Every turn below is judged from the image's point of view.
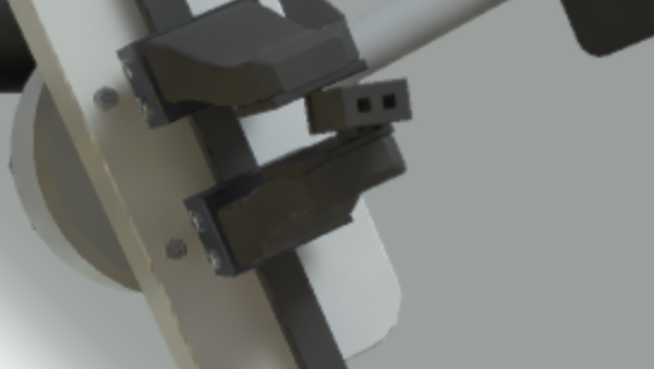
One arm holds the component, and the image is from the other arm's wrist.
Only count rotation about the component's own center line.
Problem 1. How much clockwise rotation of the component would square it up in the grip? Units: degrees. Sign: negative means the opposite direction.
-16
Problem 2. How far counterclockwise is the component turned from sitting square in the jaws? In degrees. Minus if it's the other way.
-16
